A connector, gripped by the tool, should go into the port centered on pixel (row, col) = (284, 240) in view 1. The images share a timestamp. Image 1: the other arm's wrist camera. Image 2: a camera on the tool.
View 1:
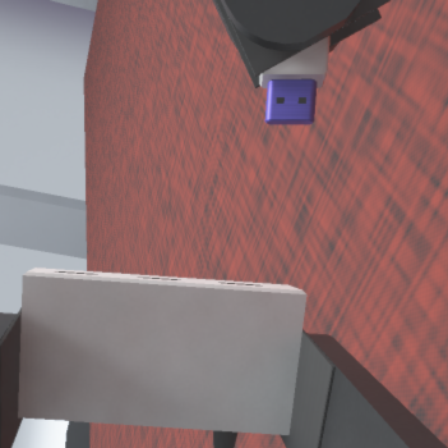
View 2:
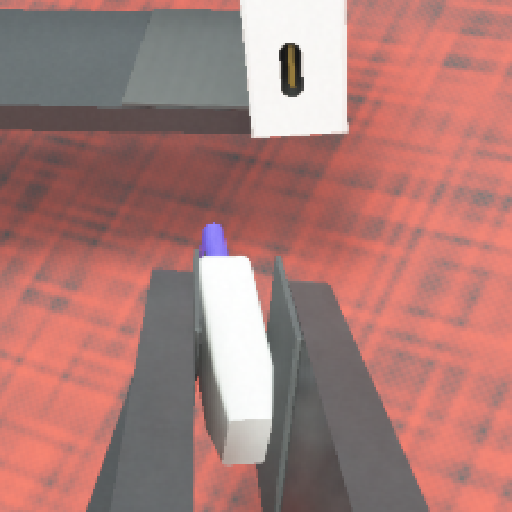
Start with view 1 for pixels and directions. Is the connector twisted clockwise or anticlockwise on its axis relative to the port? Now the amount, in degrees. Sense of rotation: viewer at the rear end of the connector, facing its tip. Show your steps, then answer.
Across its tip, its midline runs from (265, 122) to (313, 122)
Matched to the port, that would run from (265, 121) to (313, 124)
So it's rolled about 11° clockwise
=> Clockwise, 11°
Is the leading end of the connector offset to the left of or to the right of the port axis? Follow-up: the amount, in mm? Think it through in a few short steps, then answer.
Tip at (289, 122), port at (240, 284)
Gap along the axis ≈ 28.7 mm
Pushed straight in, it lands at (270, 290)
Its miss has a component of 30.1 px to the right
Scale that way ≈ 5.37 px/mm
Offset = 30.1 / 5.37 = 5.6 mm
=> Right, 5.6 mm
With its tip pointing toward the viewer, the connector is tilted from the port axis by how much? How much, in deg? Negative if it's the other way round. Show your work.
Tip at (289, 122)
10 mm back along its center line: (293, 63)
If it were straight, that would be at (296, 60)
The difference has a component of 2.5 px away from the viewer
At about 1.49 px/mm, that's 2.5 / 1.49 = 1.7 mm
Its rear end leans asin(1.7 / 10) = 10° that way, so its tip points toward the viewer
=> 10
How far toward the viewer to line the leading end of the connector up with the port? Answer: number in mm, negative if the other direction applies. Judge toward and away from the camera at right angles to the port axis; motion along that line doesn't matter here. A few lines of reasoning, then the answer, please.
View 1: tip at (289, 122), port at (240, 284)
View 2: tip at (210, 247), port at (291, 70)
Let g be the gap along the axis, d the offset away from view 1's camera, and s the offset to the right in view 1
s ≈ 5.6 mm
In view 1 it looks 28.0 mm out along the axis: 1.0 g + 0.07 d = 28.0
In view 2 it looks -9.8 mm across the axis (right is positive): 0.99 d - 0.15 s = -9.8
Solving: g = 28.6 mm, d = -9.1 mm
=> -9.1
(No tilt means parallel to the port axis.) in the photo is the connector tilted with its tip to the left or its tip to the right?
right
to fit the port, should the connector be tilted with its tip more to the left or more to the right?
left
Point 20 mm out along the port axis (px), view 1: (251, 178)
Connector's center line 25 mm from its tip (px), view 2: (240, 407)
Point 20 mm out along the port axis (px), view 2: (291, 171)
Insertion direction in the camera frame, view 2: [0.06, -0.78, 0.62]
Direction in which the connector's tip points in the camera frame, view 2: [-0.11, -0.76, 0.63]
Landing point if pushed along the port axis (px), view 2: (219, 98)
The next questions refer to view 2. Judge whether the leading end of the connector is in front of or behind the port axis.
Behind
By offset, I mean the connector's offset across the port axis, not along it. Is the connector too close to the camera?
No.
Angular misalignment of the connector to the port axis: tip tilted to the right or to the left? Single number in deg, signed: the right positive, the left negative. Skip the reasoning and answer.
-10
